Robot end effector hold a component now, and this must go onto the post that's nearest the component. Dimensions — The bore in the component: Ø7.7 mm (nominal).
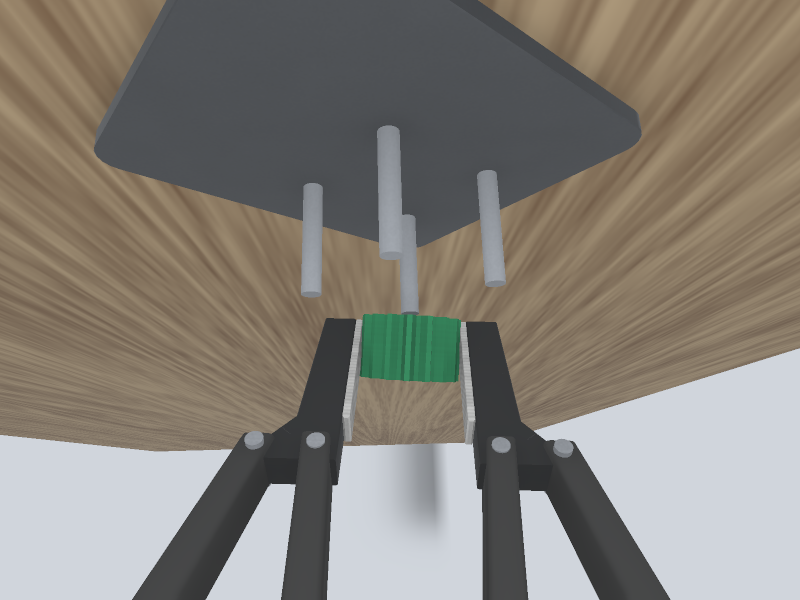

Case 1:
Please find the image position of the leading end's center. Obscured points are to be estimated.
(411, 317)
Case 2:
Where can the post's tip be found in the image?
(410, 313)
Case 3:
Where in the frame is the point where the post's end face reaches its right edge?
(418, 313)
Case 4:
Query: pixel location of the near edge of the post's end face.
(409, 311)
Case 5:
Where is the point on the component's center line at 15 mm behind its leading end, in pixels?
(409, 365)
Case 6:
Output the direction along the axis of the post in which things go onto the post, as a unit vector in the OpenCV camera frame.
[-0.03, -0.96, 0.29]
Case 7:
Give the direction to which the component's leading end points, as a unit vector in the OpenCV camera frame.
[0.05, -0.99, 0.09]
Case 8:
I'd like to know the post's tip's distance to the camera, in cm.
19.2 cm
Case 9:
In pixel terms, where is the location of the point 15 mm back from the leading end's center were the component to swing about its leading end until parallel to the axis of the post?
(413, 364)
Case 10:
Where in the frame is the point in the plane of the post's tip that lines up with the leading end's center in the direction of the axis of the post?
(411, 306)
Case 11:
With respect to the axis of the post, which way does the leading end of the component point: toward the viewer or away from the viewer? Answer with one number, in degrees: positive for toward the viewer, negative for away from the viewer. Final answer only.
11.8
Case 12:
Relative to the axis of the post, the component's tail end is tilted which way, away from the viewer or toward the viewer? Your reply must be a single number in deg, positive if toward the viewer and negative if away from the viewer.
-11.8
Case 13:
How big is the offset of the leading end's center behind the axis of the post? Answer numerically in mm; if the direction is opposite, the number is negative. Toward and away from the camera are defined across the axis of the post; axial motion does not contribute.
-8
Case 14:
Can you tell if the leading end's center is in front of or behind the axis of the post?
In front
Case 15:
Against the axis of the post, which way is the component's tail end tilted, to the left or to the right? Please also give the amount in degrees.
Left, 5.0°
